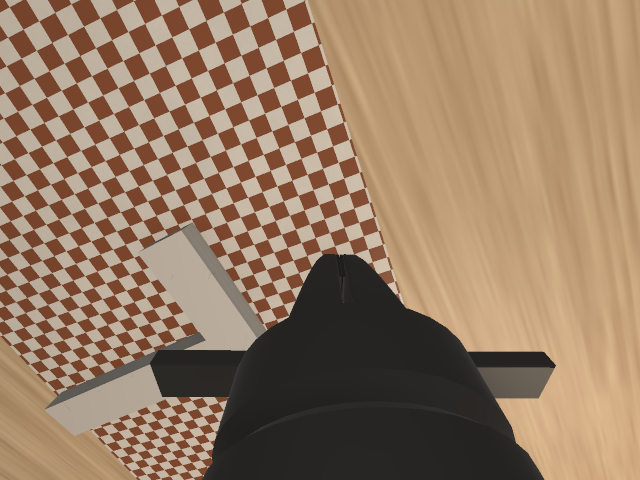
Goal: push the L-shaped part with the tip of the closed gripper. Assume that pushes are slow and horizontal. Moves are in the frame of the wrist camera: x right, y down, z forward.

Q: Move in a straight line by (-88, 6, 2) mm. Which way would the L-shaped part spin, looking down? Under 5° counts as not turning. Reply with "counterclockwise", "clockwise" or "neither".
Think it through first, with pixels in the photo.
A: The push goes from (338, 266) to (173, 277).
In the photo, it goes mostly left.
The center of mass is at (168, 352).
The push's line passes above the center of mass.
Pushing left, above the center of mass, turns it counterclockwise.
Answer: counterclockwise

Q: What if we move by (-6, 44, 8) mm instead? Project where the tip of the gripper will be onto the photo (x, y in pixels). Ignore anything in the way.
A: (326, 343)

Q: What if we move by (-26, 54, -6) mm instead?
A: (287, 374)
